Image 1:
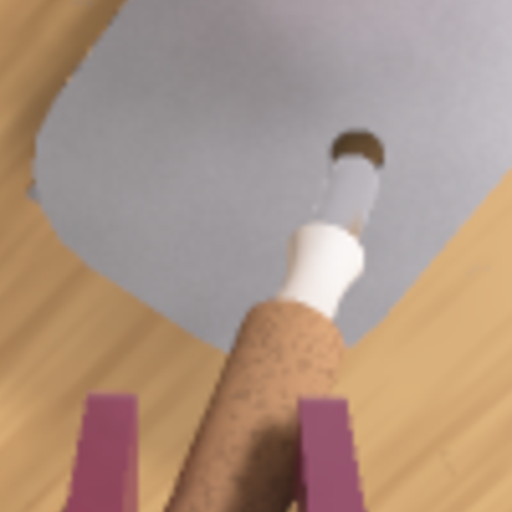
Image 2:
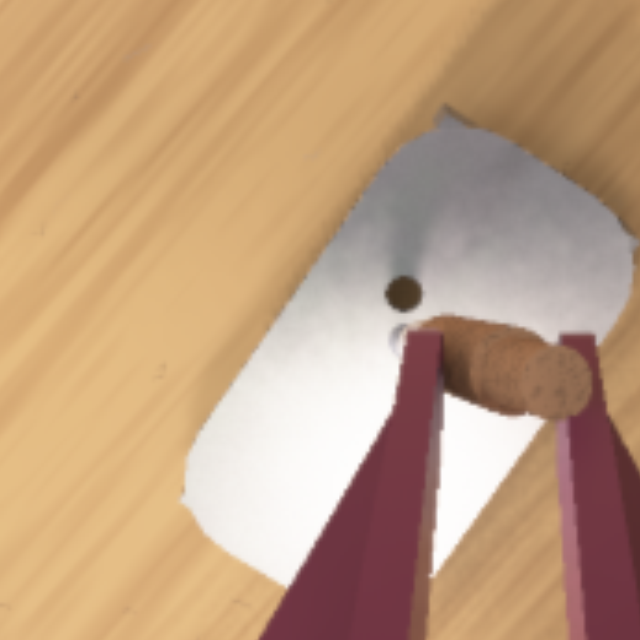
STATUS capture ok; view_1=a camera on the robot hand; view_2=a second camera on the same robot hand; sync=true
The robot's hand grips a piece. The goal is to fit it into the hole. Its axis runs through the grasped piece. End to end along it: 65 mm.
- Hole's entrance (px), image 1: (357, 154)
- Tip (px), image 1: (355, 174)
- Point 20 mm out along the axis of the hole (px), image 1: (352, 242)
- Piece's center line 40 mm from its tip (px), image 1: (237, 483)
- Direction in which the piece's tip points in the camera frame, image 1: [0.31, -0.57, 0.76]
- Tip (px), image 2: (405, 341)
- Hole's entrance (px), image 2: (404, 294)
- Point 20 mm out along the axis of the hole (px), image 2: (406, 339)
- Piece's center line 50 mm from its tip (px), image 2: (510, 370)
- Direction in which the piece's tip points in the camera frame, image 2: [-0.25, 0.11, 0.96]
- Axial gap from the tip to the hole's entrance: 11.7 mm
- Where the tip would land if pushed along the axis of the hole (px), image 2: (404, 314)
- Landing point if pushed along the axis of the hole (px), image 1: (358, 126)

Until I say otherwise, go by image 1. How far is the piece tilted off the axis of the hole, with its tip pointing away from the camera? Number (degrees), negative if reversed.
-16

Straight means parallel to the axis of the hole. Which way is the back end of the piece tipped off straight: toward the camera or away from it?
The back end is tipped away from the camera.

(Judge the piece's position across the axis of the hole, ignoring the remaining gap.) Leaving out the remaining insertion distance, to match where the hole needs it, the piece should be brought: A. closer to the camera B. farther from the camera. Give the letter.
B

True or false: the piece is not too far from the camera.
True

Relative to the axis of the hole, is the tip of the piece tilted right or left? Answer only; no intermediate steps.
Right

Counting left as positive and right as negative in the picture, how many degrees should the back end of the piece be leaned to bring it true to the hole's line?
-12°

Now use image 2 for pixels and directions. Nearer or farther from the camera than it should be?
farther

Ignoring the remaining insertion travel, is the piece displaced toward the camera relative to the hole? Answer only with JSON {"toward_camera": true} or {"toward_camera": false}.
{"toward_camera": false}
